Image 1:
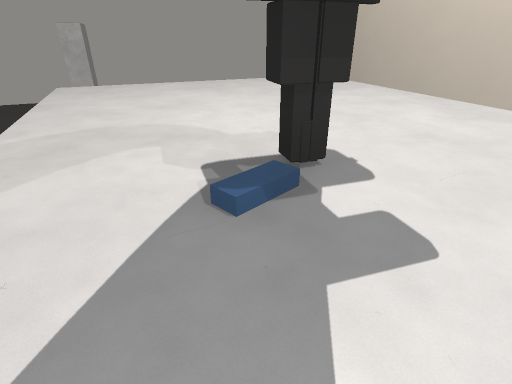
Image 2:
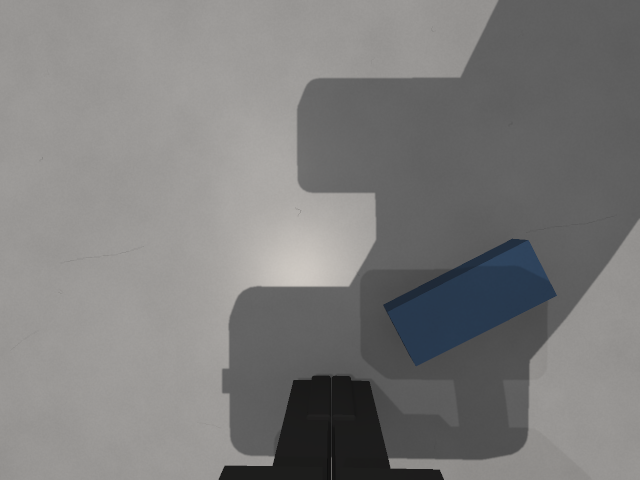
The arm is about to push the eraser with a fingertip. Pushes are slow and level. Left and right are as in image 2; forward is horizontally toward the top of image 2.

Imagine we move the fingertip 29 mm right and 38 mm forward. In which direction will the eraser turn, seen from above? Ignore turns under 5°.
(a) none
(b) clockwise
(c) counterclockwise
b

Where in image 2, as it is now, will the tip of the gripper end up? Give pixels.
(407, 313)

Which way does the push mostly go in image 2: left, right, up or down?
up

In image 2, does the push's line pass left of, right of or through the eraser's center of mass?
Left of it

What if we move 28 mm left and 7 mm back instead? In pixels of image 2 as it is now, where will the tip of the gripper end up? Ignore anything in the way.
(259, 425)

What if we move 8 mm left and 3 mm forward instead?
(309, 399)

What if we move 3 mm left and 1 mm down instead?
(324, 407)
